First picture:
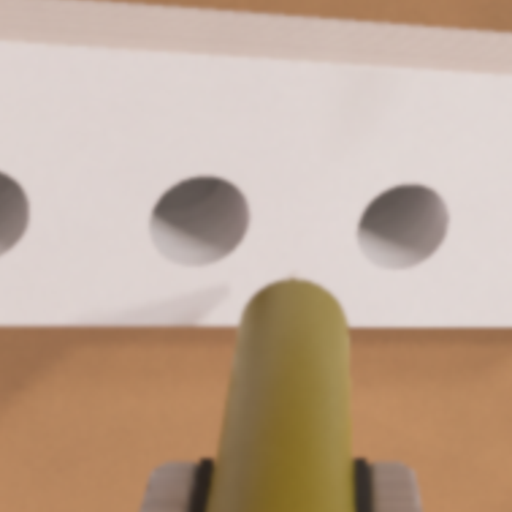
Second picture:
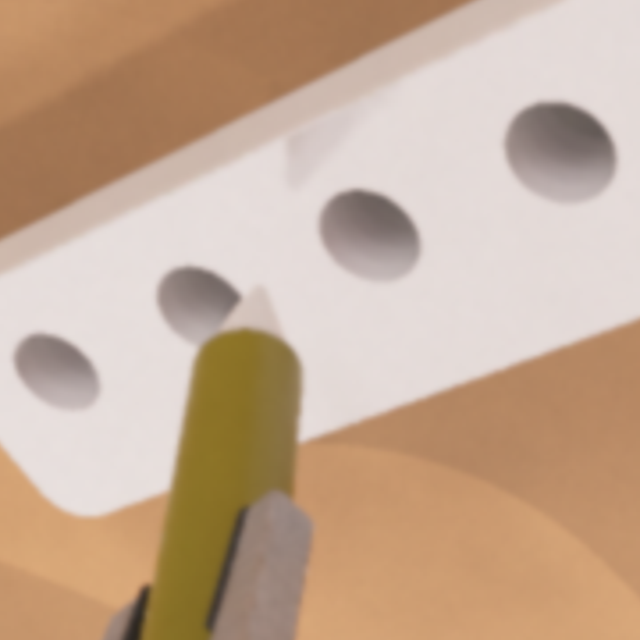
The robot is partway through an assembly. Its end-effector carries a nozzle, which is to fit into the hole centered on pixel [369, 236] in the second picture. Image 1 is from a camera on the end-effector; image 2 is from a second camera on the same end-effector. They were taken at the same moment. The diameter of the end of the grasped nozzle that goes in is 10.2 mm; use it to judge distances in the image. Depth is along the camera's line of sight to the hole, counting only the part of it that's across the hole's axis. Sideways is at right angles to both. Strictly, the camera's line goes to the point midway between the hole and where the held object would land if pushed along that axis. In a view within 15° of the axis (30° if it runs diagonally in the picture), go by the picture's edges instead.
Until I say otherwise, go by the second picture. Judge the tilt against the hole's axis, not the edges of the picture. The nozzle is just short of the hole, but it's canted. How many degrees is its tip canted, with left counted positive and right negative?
+15°
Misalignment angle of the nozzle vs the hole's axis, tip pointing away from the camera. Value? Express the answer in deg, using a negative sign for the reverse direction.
12
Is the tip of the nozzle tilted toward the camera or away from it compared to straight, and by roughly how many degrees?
Away from the camera, 12°
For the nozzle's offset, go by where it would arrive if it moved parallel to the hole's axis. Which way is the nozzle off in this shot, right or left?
It's off to the left.
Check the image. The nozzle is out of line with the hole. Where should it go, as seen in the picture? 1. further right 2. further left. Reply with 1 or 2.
1
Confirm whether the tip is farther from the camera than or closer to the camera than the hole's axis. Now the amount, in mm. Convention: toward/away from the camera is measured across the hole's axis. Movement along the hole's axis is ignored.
Farther, 8.6 mm
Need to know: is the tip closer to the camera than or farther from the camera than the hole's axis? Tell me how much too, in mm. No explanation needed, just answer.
Farther, 8.6 mm
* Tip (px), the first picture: (297, 278)
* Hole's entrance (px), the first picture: (200, 221)
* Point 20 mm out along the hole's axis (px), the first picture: (233, 310)
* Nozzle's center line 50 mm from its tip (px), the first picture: (282, 491)
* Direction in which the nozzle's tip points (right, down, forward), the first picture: [0.00, -0.16, 0.99]
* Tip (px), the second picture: (258, 292)
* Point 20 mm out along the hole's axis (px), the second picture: (302, 335)
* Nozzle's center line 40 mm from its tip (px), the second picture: (228, 521)
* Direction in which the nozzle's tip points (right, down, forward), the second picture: [-0.04, -0.56, 0.83]
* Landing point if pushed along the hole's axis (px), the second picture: (289, 250)
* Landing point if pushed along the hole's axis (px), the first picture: (279, 240)
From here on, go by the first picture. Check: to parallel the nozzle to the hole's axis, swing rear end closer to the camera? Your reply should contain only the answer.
No
